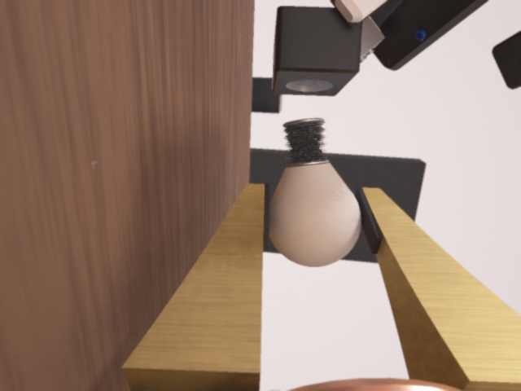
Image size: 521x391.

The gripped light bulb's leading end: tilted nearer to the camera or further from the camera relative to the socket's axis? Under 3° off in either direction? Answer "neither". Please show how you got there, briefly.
If it were straight, the gripped light bulb would be seen about 82° from end-on
It's seen about 83° from end-on
Its back end leans 83 - 82 = 1° further from the camera, so its leading end points nearer to the camera
Final answer: neither
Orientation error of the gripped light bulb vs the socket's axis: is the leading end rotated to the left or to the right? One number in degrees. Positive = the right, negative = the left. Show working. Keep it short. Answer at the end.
Leading end at [303, 121]
50 mm back along its center line: [315, 247]
If it were straight, that would be at [297, 248]
The difference has a component of 17.7 px to the right
At about 2.53 px/mm, that's 17.7 / 2.53 = 7.0 mm
Its back end leans asin(7.0 / 50) = 8° that way, so its leading end points to the left
Final answer: -8
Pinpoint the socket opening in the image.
[309, 86]
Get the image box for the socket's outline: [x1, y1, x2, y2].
[286, 79, 333, 91]
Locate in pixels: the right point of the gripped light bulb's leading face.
[323, 118]
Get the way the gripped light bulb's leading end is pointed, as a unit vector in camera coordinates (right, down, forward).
[-0.11, -0.99, -0.08]
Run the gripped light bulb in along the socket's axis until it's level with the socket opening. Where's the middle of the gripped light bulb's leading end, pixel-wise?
[304, 86]
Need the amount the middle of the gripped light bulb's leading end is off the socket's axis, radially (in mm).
1.8
